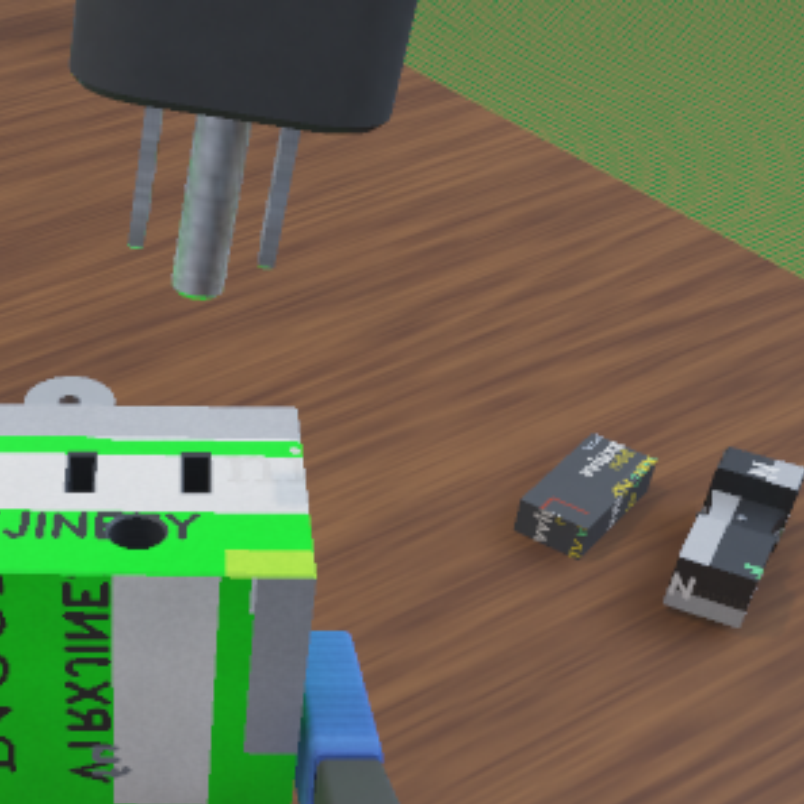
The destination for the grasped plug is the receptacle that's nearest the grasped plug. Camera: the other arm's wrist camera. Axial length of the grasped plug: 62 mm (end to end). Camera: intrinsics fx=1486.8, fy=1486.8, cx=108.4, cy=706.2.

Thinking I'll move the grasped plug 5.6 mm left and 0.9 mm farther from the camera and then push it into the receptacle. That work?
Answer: No. Tilt the grasped plug's back end 7.0 deg left and 4.8 deg closer to the camera, pivoting on its tip. Roll it 3.8 deg counterclockwise, as seen from its back end. Then make that move, and guide it straight in.

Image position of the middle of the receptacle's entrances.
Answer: (137, 498)

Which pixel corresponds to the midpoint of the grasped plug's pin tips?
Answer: (199, 268)

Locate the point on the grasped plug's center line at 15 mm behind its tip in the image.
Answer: (225, 104)

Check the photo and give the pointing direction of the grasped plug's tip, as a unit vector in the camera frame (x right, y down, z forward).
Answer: [-0.12, 0.78, 0.61]

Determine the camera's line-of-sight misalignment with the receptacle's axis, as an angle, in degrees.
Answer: 55.6

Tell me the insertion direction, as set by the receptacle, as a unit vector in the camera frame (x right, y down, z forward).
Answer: [0.01, 0.74, 0.67]

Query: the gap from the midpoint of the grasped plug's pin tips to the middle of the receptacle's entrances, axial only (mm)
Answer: 27.0

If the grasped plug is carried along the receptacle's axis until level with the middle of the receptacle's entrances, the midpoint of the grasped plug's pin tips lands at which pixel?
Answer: (190, 504)

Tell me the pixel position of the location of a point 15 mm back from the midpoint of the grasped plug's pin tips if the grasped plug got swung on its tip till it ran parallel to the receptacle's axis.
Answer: (205, 108)

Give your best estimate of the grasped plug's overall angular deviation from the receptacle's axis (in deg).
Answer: 8.5
